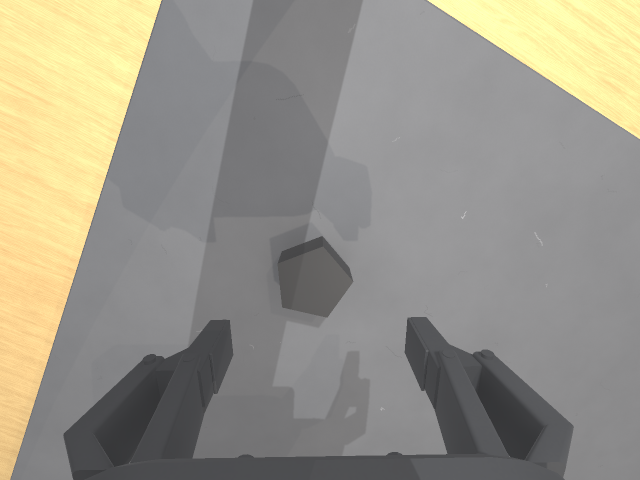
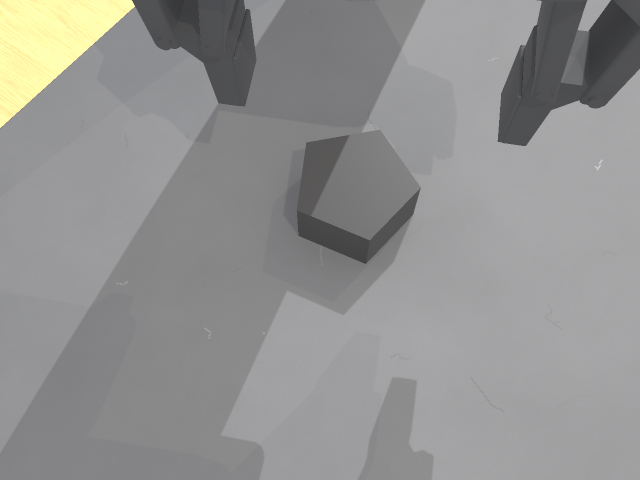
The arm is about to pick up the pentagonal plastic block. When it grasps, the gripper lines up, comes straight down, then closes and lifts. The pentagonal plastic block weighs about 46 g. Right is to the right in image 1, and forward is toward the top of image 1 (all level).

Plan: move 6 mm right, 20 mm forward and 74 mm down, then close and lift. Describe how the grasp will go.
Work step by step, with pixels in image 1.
Open fingertips: (265, 251) and (386, 250)
Their height above the table: 14 mm
Way in: clear.
The fingers overlap it by 13 mm from their tips.
Width at the pads: 41 mm
Once gripped, the pads press on it about 20° from head-on.
Weight: about 46 g
Center of mass: (312, 276), 18 mm horizontally from the middle of where it's gripped
The pads can hold that.
Answer: It's held firmly, and lifts cleanly.

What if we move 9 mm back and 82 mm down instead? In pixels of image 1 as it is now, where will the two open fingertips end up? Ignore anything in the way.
(261, 284) and (374, 283)

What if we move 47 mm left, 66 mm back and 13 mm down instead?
(168, 420) and (313, 418)
